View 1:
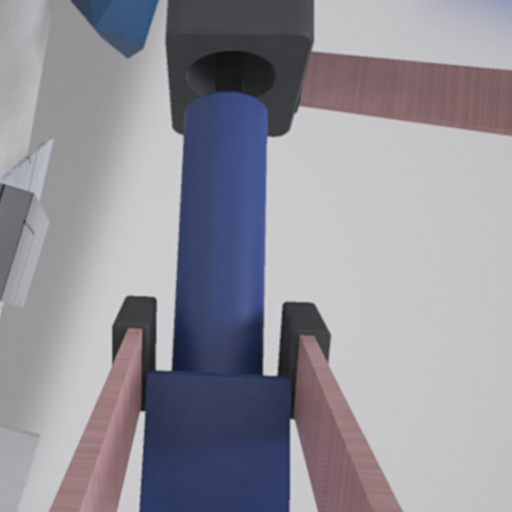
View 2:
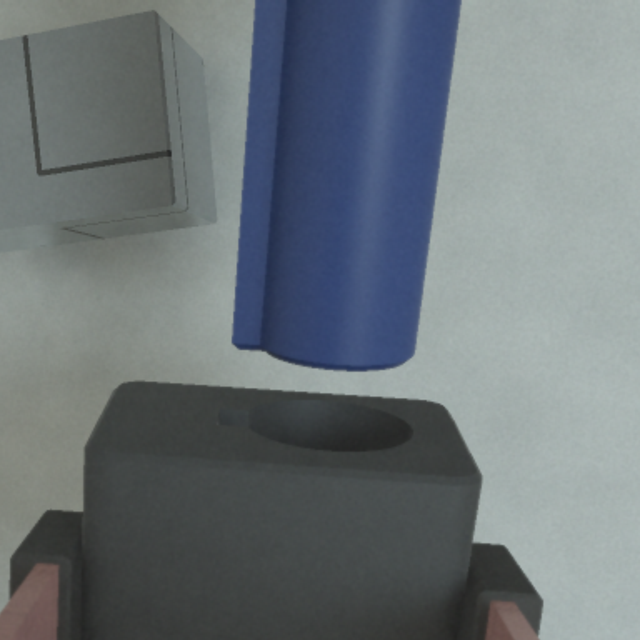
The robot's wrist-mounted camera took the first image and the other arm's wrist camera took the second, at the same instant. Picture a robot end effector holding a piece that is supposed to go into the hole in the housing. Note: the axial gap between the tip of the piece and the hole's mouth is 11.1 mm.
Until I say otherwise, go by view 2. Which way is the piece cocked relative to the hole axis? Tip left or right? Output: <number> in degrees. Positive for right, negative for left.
0
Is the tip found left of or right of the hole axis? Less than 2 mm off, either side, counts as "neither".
neither
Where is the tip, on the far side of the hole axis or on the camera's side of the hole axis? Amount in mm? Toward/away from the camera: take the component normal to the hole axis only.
far side, 1.1 mm
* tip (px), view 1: (225, 111)
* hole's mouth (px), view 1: (230, 78)
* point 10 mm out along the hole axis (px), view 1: (229, 108)
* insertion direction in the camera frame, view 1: [0.06, -0.97, 0.25]
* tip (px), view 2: (334, 353)
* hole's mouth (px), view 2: (327, 424)
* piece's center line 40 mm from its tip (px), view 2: (363, 73)
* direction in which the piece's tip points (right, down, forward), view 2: [-0.04, 0.93, 0.37]
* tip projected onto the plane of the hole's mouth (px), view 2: (327, 421)
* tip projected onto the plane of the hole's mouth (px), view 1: (227, 78)
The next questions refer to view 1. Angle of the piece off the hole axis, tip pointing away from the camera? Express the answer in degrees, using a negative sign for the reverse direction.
0
